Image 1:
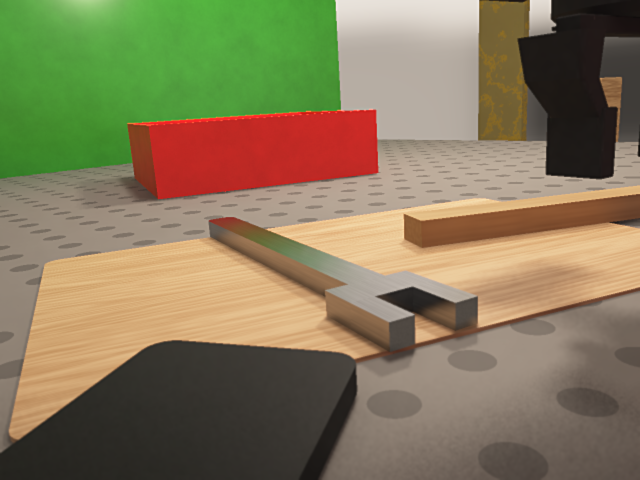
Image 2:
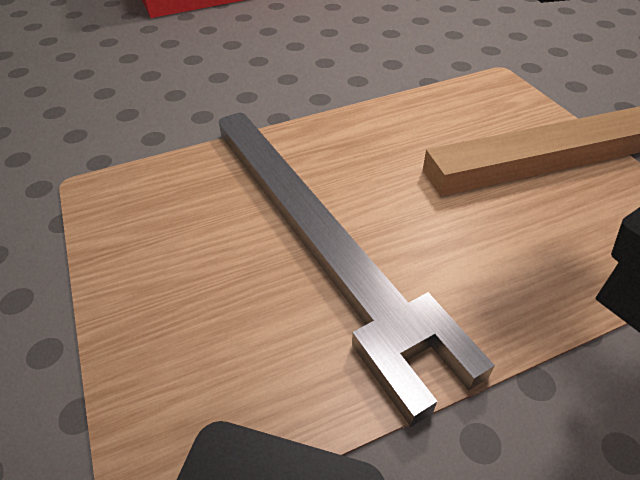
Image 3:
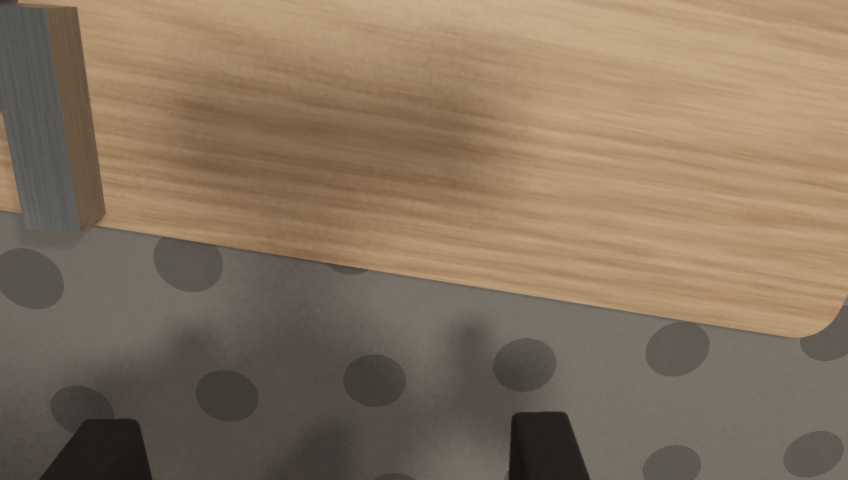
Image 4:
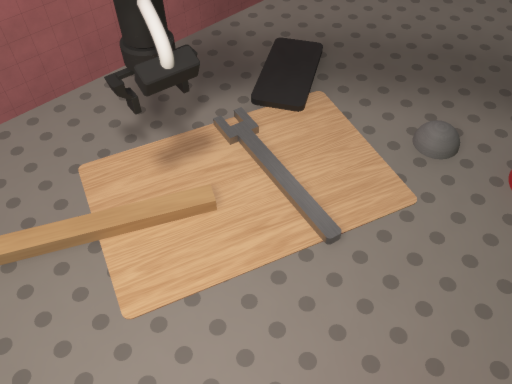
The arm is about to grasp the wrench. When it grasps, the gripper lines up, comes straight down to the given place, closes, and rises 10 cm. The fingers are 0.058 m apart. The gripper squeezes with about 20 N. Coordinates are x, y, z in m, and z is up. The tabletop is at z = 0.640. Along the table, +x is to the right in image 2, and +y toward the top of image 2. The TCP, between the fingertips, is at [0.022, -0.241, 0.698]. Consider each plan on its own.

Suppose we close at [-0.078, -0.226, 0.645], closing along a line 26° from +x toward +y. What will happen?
It swings in the fingers, since they grip too far from its center of mass.

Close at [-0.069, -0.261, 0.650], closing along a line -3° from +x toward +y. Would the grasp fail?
Yes

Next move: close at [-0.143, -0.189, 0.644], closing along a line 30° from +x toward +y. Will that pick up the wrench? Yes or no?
No

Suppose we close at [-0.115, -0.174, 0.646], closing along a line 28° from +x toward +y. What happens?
It's held firmly, and lifts cleanly.

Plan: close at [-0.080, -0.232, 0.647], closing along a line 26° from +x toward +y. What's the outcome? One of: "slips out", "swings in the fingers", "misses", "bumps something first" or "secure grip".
swings in the fingers

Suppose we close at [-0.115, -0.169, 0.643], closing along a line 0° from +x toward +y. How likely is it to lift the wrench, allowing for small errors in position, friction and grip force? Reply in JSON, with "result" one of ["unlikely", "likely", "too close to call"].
{"result": "too close to call"}

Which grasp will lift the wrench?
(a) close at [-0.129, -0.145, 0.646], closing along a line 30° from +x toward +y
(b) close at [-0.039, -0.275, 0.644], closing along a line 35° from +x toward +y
(a)

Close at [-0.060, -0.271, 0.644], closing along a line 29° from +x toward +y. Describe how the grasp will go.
It swings in the fingers, since they grip too far from its center of mass.

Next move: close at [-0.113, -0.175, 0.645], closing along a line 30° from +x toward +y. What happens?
It's held firmly, and lifts cleanly.
